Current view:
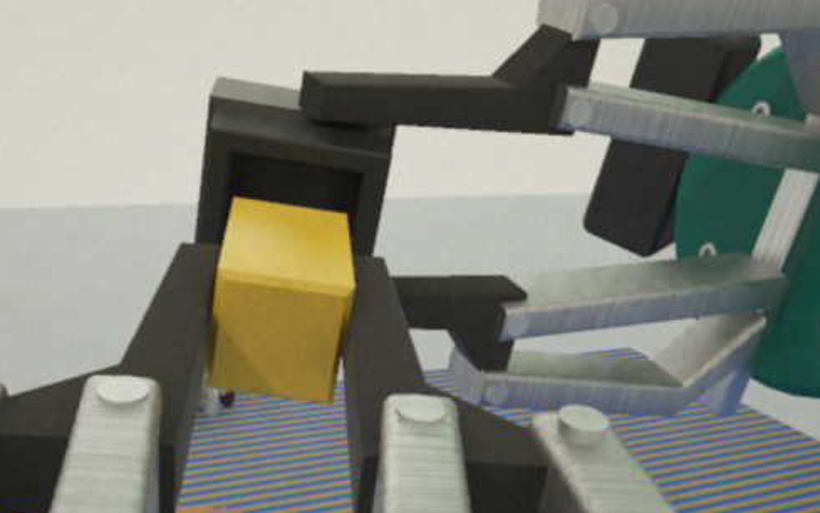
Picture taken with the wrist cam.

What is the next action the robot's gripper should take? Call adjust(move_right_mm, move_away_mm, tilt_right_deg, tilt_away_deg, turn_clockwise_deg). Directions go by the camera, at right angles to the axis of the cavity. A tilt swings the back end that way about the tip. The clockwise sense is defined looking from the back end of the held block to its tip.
adjust(0.7, -1.1, 0, 0, 0)

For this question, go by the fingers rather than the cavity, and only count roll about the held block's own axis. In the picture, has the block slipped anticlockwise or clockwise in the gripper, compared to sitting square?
clockwise

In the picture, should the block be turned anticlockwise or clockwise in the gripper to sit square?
anticlockwise
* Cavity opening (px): (289, 228)
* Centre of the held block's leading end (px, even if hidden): (282, 255)
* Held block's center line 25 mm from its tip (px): (277, 332)
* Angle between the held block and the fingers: 0 deg
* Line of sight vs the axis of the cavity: 20 deg
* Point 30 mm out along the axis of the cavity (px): (284, 312)
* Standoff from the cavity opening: 9 mm
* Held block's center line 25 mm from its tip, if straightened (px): (277, 332)
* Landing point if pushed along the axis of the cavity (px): (284, 235)
